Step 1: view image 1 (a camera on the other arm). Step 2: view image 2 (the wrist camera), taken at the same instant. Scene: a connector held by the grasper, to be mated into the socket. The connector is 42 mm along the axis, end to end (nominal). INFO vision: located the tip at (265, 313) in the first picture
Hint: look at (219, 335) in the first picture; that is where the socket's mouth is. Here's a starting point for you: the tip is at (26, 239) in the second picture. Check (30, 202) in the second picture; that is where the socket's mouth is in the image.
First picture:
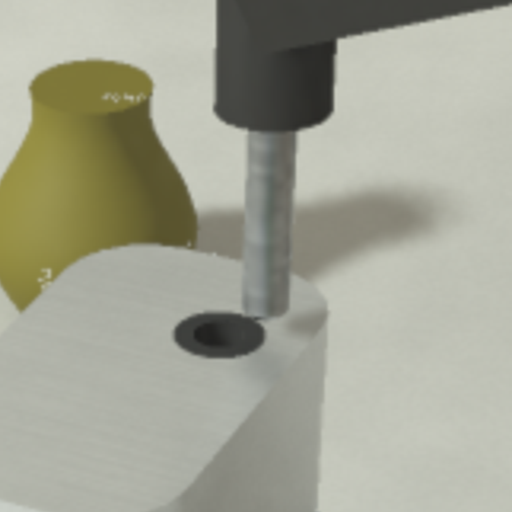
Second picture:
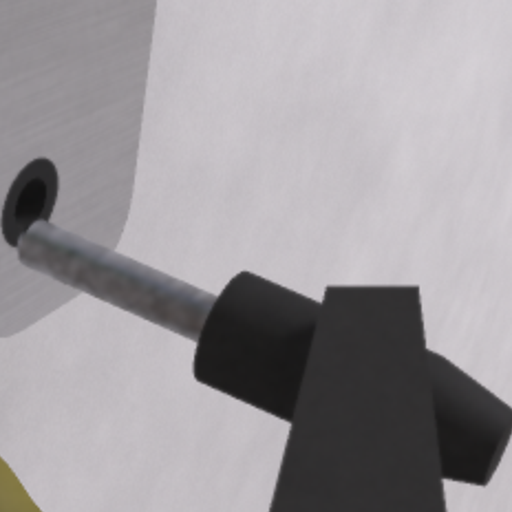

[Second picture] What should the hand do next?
Tilt the connector's back end 2° up in the image and 3° closer to the camera, pivoting on its tip. Shift the connector 3 mm up in the image and 2 mm farther from the camera. Then guide it straight in.
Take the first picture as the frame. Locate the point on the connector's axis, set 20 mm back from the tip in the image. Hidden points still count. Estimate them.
(274, 86)
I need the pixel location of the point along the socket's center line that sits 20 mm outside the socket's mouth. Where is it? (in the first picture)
(226, 117)
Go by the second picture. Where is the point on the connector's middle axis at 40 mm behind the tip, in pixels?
(478, 439)
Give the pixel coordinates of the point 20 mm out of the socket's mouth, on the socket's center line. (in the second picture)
(244, 286)
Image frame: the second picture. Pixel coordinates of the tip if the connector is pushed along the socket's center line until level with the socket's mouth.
(3, 230)
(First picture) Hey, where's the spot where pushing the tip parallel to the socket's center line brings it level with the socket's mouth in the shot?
(264, 336)
